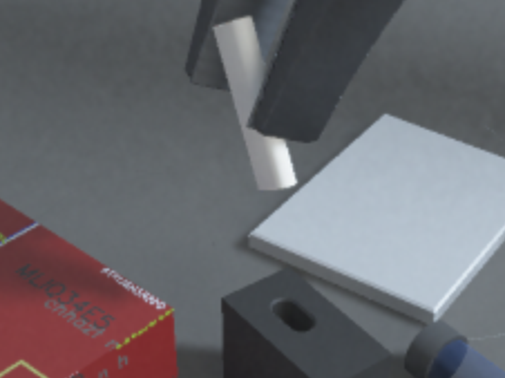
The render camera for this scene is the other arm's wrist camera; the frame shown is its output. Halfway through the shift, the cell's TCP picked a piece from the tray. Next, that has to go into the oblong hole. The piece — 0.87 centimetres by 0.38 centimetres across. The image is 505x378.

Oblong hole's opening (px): (292, 314)
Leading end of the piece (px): (277, 187)
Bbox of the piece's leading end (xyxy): [259, 183, 296, 191]
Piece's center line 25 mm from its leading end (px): (234, 32)
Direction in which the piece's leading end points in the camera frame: [0.25, 0.90, 0.36]
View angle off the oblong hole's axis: 49.1°
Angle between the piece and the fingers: 39.2°
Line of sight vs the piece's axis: 83.6°
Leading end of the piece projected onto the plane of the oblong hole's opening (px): (274, 322)
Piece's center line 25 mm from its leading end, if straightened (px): (281, 45)
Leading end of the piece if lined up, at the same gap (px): (298, 179)
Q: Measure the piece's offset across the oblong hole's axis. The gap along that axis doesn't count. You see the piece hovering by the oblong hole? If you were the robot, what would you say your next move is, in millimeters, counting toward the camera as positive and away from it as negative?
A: -2.7 mm
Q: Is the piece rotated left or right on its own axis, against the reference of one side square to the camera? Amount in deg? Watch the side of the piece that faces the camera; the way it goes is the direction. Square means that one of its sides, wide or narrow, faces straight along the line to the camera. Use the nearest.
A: Right, 31.1°
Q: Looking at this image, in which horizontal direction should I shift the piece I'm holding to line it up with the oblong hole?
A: To the right.
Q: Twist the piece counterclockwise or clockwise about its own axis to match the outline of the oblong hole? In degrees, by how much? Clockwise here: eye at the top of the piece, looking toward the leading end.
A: Counterclockwise, 1.0°
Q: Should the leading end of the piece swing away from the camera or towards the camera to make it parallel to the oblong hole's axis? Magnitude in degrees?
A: Away, 27.4°
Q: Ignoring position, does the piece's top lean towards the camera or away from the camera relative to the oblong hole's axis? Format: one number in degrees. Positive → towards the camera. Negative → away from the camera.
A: -27.4
